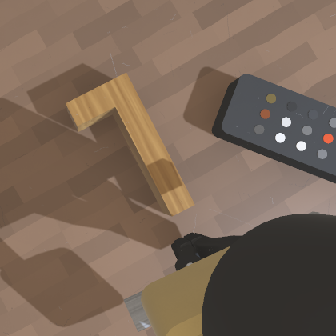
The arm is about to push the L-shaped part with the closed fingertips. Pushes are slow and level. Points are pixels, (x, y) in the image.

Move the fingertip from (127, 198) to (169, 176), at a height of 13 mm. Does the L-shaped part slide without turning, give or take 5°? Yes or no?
No
